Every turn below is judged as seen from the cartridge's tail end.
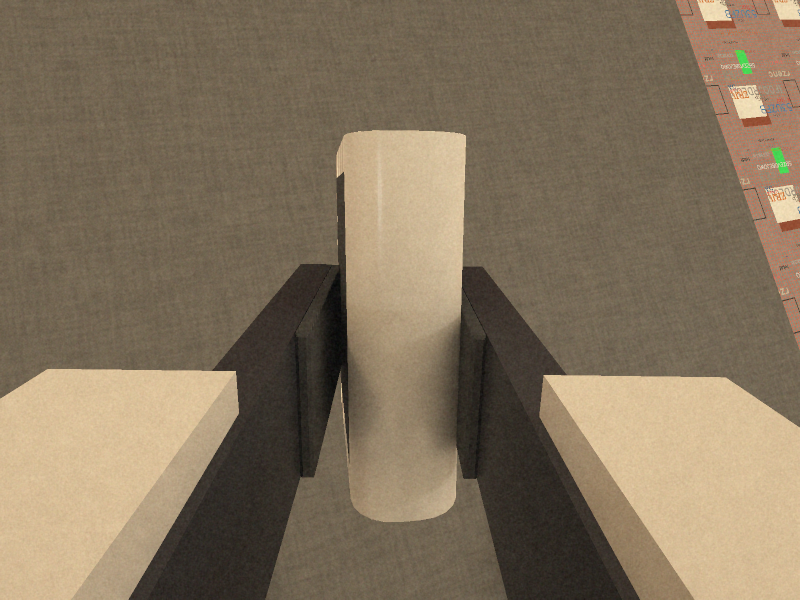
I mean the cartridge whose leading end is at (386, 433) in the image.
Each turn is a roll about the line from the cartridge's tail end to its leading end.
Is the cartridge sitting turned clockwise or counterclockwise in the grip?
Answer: Counterclockwise
